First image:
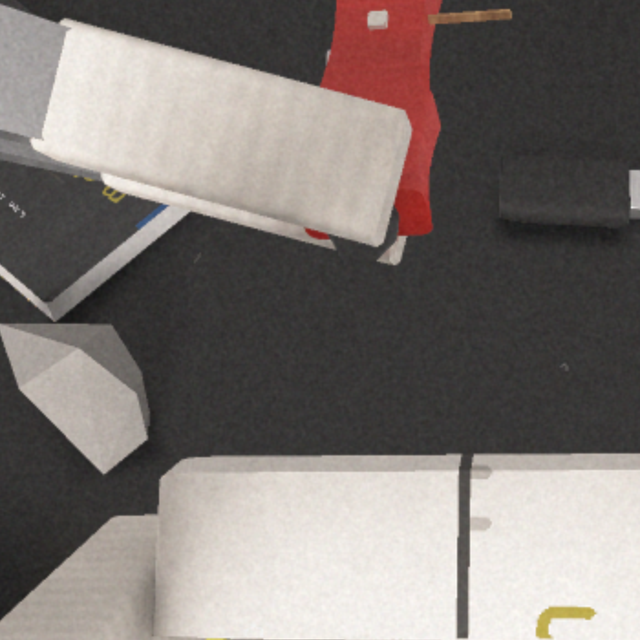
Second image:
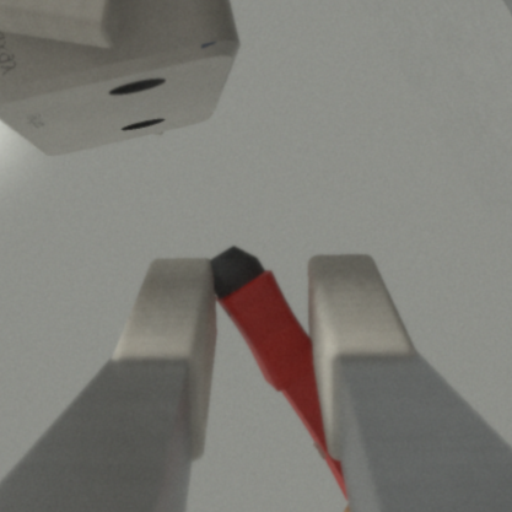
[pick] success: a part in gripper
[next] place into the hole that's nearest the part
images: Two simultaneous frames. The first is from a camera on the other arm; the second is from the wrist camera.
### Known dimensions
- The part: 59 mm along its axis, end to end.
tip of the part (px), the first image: (358, 255)
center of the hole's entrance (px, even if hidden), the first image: (325, 485)
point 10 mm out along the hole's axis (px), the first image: (328, 392)
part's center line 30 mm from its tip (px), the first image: (381, 56)
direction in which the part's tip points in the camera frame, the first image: [-0.04, 0.89, -0.45]
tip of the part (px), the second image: (222, 252)
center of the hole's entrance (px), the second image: (137, 86)
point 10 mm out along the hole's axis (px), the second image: (152, 151)
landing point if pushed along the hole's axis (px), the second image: (180, 78)
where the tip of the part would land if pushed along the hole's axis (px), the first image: (352, 493)
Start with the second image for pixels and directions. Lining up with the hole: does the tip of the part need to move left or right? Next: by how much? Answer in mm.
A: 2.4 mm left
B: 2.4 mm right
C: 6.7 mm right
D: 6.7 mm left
D
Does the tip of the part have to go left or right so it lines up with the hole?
left
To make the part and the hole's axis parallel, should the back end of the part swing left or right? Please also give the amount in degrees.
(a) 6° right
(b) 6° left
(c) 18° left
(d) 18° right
c
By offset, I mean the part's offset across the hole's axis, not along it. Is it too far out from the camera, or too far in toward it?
Too far out from the camera, 1.6 mm.
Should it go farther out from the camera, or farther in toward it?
Farther in toward the camera, 1.6 mm.
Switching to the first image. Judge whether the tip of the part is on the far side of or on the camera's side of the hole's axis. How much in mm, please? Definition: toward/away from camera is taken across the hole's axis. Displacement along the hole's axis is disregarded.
far side, 6.2 mm
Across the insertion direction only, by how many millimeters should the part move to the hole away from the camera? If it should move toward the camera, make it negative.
-6.2 mm
